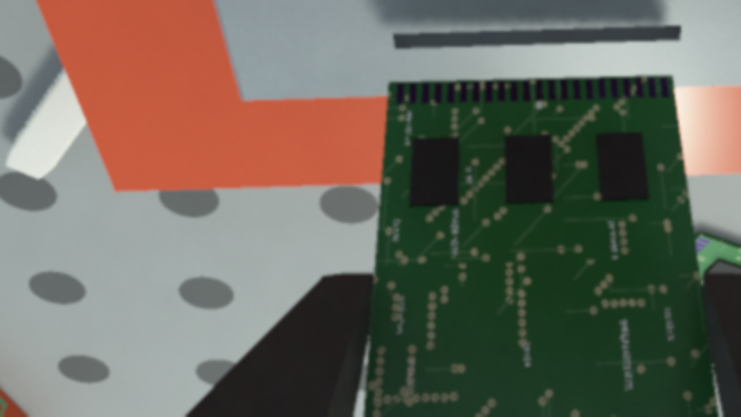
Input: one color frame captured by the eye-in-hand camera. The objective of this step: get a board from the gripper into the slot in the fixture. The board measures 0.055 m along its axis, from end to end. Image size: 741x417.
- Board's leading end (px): [531, 80]
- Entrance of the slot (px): [537, 37]
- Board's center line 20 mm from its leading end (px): [535, 204]
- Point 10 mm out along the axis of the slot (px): [538, 81]
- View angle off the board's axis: 64 degrees
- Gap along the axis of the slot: 6.3 mm
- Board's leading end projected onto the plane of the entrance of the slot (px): [530, 52]
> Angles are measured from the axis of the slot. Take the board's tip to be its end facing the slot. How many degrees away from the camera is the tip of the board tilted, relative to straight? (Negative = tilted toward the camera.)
-19°
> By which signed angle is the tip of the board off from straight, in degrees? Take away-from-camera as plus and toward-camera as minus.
-19°
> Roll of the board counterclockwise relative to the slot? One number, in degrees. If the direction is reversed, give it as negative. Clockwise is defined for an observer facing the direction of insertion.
-2
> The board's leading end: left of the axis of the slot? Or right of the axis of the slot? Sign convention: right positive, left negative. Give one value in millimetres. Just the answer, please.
-1.1
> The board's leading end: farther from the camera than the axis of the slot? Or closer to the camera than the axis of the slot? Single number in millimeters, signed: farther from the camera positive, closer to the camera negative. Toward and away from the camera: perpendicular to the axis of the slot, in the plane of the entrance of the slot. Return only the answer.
3.4
